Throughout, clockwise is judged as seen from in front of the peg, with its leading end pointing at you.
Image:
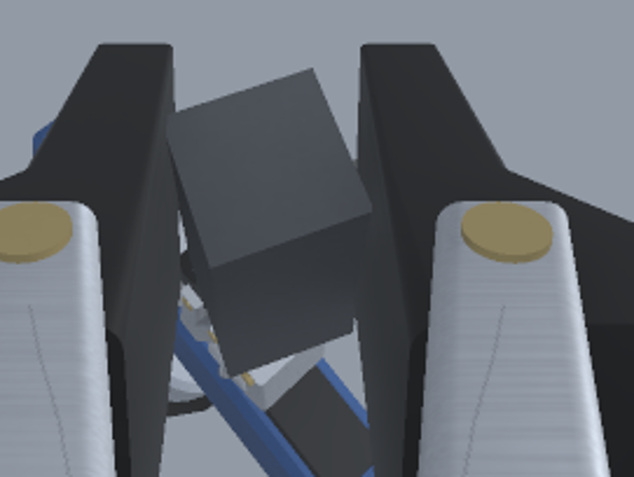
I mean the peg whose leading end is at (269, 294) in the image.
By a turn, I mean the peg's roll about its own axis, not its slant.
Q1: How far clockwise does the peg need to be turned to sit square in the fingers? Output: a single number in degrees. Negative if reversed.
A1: -20
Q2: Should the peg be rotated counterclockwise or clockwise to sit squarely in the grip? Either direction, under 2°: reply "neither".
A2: counterclockwise
